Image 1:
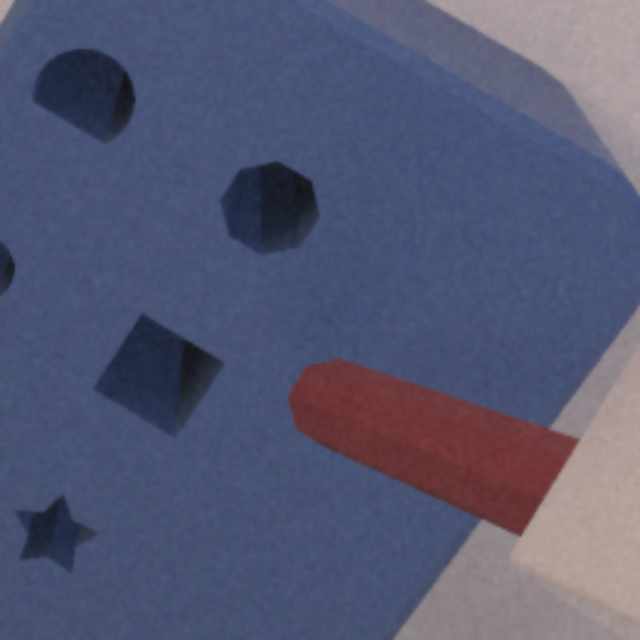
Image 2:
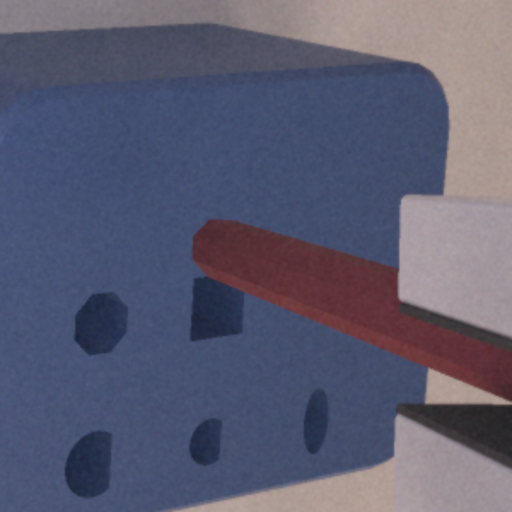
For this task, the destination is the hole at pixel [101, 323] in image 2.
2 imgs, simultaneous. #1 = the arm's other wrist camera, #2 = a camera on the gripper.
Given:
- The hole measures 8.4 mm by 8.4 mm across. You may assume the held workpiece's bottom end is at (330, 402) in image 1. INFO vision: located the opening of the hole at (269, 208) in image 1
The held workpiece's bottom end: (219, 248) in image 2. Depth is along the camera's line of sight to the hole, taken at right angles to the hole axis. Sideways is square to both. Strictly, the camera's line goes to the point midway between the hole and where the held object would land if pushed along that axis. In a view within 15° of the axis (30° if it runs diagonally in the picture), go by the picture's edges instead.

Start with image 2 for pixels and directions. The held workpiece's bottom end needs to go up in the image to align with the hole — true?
No

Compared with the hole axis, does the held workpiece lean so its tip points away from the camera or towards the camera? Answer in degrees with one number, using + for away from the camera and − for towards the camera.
22

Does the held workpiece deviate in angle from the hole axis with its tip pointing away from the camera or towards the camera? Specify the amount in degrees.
22 degrees away

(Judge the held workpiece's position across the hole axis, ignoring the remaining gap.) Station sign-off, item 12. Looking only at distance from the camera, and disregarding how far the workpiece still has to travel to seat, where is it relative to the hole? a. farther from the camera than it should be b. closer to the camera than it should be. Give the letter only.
a

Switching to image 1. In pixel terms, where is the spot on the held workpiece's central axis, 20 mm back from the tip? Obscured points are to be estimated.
(419, 437)

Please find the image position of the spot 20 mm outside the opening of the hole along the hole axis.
(272, 270)

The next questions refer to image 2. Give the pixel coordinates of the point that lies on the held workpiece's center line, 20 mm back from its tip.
(284, 270)

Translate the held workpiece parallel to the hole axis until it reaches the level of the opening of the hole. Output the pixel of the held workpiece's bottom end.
(167, 227)

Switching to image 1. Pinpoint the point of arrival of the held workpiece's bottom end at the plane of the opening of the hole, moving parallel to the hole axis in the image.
(326, 364)

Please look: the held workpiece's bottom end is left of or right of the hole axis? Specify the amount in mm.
4.0 mm right

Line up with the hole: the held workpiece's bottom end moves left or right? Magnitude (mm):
4.0 mm left

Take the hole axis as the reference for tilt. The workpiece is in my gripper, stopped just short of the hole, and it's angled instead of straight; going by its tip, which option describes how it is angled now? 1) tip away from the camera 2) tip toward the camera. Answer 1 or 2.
1

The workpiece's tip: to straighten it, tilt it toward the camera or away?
Toward, by 11°.

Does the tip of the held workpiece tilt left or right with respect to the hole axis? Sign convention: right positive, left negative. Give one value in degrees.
-19

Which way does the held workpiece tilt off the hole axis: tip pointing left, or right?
Left
